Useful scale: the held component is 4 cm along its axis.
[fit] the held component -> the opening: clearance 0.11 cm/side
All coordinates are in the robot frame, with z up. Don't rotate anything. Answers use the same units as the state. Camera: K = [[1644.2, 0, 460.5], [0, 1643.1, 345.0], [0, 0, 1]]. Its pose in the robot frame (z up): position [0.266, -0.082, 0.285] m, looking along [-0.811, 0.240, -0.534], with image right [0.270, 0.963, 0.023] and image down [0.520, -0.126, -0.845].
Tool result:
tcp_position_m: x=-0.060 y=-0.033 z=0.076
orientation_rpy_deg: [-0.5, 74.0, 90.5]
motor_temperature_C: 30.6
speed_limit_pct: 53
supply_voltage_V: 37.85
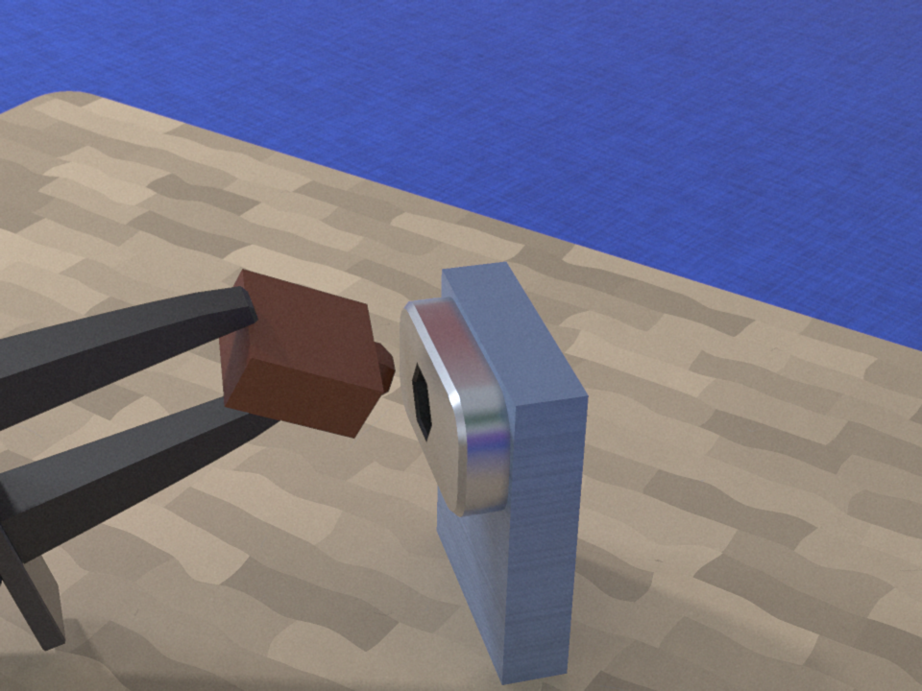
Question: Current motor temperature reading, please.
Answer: 30.6 C

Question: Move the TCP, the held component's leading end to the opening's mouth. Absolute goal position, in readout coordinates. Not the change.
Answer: x=-0.049 y=-0.027 z=0.074
